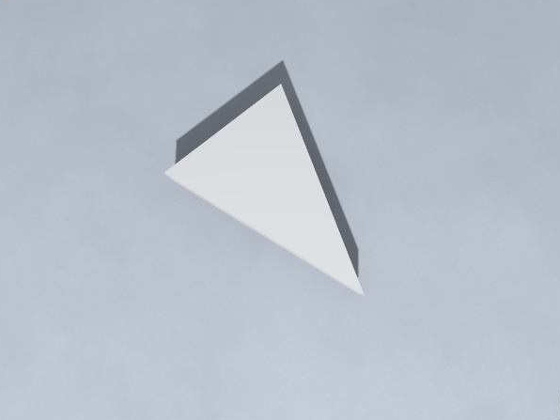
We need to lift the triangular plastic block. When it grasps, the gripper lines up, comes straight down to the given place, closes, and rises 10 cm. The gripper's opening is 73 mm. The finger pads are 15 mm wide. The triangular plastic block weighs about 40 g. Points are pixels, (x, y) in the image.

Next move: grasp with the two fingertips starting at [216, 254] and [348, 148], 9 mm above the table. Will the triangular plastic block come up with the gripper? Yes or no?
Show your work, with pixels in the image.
Way in: clear.
The fingers overlap it by 7 mm from their tips.
Width at the pads: 39 mm
Once gripped, the pads press on it about 20° from head-on.
Weight: about 40 g
Center of mass: [269, 184], 9 mm horizontally from the middle of where it's gripped
The pads can hold that.
Answer: Yes
